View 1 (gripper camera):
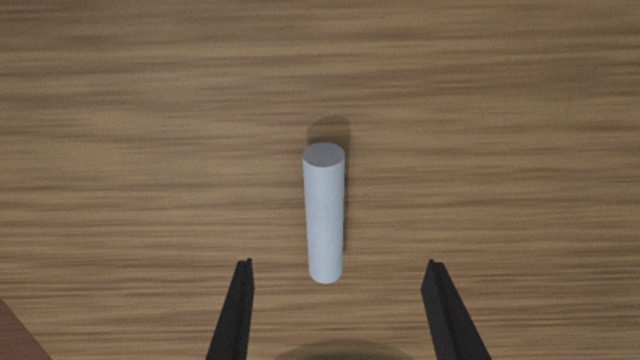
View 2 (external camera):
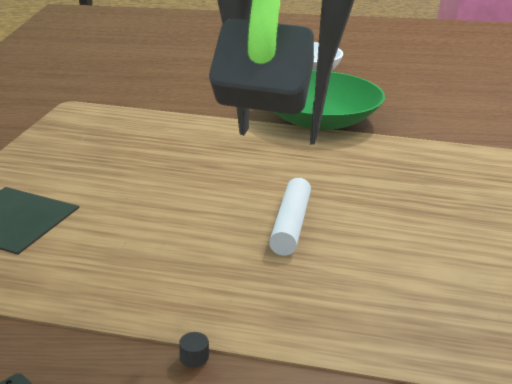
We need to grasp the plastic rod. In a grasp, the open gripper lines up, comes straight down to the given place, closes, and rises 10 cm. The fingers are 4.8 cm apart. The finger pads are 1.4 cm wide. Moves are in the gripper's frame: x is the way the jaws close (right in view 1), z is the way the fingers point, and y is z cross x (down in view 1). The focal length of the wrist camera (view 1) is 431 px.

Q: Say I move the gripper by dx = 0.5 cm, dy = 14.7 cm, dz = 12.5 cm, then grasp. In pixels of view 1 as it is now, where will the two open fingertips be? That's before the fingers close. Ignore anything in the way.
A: [291, 261] and [358, 261]

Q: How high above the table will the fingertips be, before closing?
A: 1.3 cm

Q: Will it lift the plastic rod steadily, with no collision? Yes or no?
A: Yes
